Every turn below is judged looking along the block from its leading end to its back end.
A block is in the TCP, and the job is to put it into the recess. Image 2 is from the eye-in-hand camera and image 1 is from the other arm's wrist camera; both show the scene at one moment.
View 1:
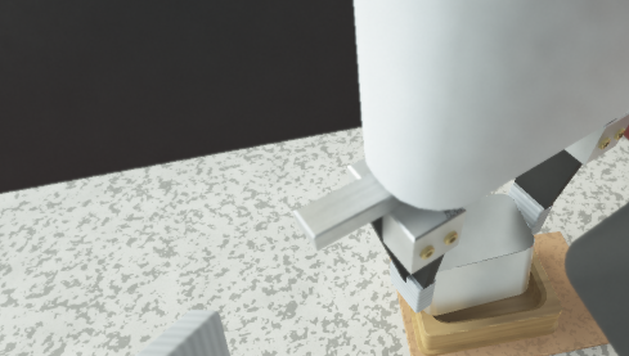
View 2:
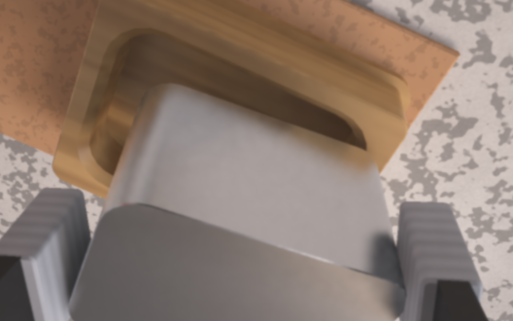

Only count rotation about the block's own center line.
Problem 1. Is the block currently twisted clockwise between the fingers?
No
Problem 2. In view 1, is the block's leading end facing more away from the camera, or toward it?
Away
